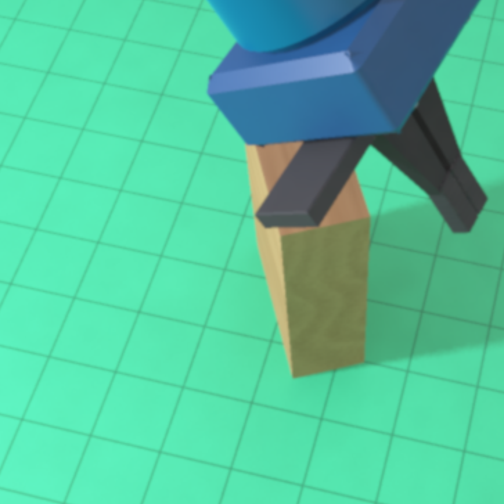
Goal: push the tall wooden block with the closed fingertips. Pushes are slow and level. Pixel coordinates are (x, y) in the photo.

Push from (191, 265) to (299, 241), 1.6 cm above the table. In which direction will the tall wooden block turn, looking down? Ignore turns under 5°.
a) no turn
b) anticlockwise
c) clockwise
c
